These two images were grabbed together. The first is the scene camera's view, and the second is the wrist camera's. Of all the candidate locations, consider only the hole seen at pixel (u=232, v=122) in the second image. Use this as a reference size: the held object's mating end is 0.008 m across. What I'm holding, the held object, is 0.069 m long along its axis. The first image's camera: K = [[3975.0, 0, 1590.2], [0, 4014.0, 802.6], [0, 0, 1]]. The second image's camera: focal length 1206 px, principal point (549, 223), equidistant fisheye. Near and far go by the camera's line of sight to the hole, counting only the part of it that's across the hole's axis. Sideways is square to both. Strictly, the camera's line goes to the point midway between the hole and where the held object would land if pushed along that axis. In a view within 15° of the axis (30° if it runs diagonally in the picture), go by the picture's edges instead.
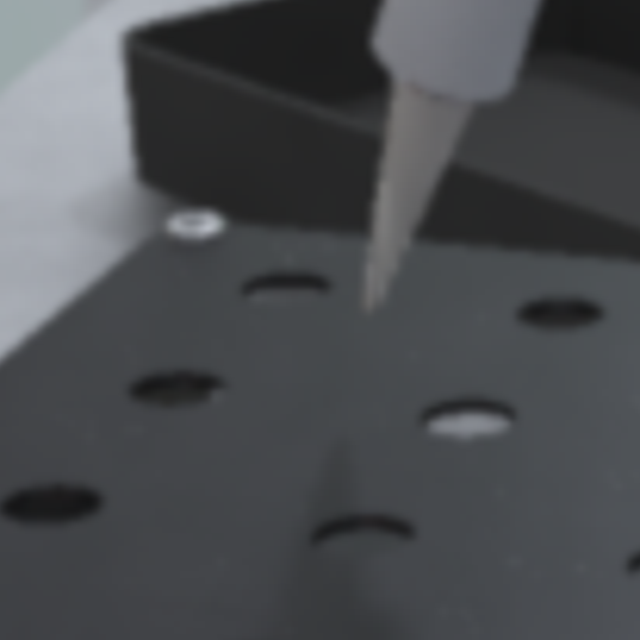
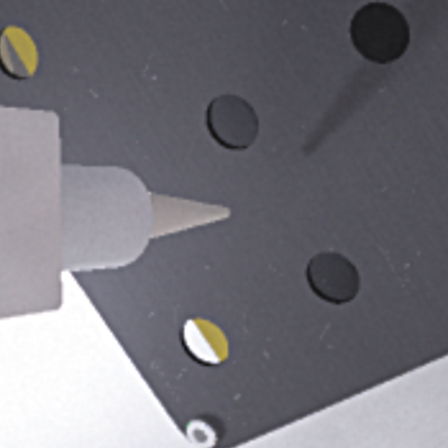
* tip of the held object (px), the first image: (370, 306)
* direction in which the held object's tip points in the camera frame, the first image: [-0.41, 0.74, 0.53]
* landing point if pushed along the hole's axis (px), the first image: (376, 391)
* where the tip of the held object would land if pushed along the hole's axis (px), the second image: (249, 191)
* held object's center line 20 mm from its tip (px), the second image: (151, 215)
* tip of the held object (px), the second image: (225, 212)
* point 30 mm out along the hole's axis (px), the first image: (449, 123)

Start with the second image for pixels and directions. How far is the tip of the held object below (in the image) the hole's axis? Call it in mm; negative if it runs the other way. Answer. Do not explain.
10.2

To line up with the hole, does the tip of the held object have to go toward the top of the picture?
yes
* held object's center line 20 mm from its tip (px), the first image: (420, 138)
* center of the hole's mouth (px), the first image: (468, 416)
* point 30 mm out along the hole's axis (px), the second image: (137, 193)

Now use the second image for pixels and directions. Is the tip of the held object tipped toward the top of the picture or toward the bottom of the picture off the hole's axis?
down

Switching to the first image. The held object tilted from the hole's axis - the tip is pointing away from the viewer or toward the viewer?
away

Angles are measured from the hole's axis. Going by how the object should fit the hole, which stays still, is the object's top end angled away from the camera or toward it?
The top end is angled 14 degrees toward the camera.
